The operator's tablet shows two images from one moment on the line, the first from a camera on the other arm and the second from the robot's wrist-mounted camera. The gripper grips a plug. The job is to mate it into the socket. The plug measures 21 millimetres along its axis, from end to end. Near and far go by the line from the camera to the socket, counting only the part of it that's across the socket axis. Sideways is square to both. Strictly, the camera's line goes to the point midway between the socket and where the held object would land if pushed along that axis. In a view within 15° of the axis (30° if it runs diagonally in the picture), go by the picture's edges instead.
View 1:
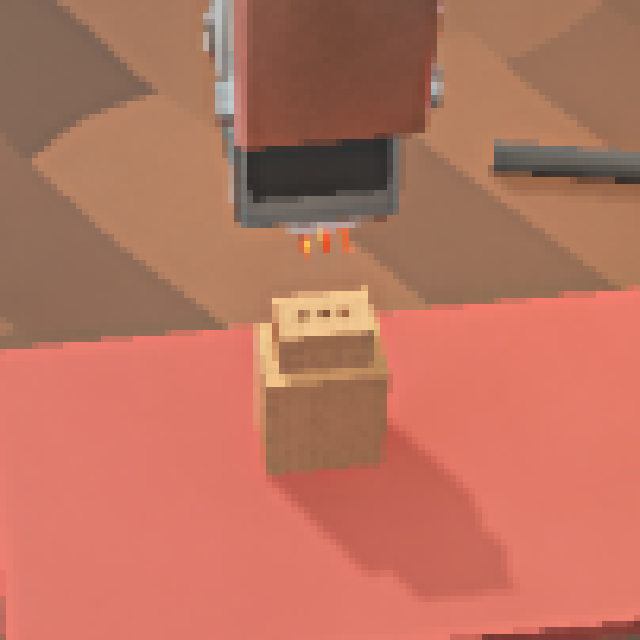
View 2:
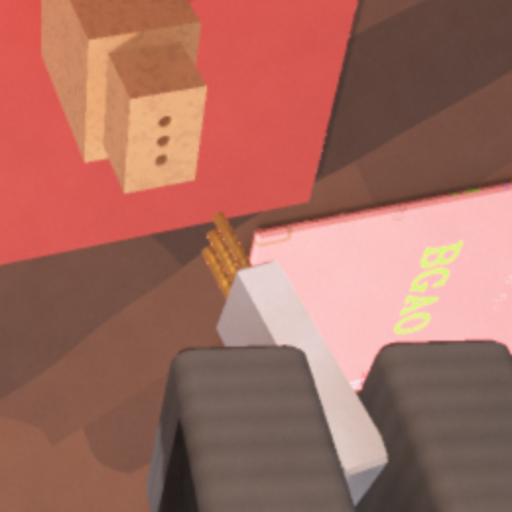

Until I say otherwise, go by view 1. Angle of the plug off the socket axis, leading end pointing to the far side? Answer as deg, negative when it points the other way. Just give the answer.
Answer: 5
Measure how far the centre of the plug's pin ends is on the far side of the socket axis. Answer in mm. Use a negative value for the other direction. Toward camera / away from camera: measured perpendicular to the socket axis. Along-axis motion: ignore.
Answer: 0
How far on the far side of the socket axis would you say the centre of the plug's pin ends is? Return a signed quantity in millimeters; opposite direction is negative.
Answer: 0
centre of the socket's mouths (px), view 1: (323, 314)
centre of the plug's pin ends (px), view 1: (326, 252)
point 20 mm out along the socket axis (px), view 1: (327, 201)
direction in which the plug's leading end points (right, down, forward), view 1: [0.12, 0.47, 0.87]
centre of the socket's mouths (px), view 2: (164, 141)
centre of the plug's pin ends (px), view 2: (212, 233)
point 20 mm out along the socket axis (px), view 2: (255, 319)
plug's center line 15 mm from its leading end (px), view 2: (303, 402)
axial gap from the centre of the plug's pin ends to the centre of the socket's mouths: 11 mm
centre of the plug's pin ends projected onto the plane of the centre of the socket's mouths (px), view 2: (164, 140)
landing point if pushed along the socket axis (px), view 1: (324, 314)
